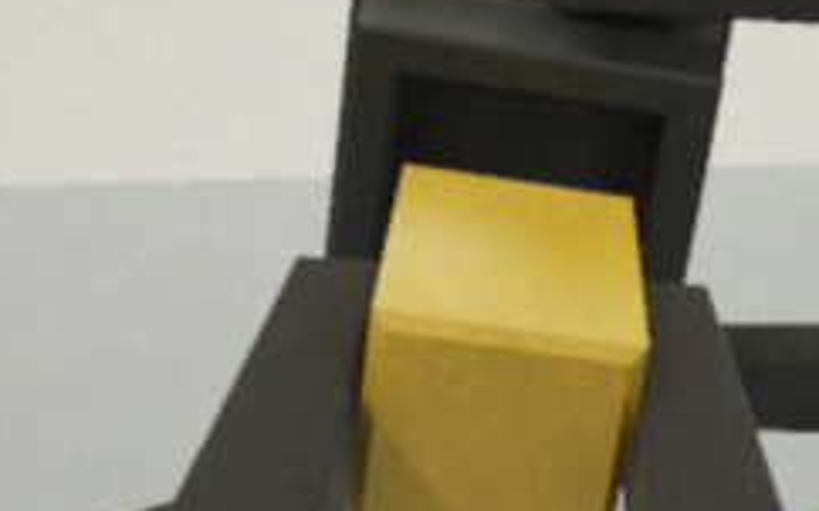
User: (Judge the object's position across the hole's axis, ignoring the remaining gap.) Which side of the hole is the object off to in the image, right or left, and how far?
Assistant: Left, 0.7 mm
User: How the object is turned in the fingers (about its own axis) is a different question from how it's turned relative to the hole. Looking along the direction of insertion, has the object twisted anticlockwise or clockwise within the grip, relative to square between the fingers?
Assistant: clockwise
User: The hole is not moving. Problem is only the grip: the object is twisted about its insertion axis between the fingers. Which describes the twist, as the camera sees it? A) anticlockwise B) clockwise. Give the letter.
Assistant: B
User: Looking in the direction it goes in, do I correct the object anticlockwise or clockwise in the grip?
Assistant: anticlockwise
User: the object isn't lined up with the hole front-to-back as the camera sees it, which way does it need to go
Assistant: forward, toward the camera
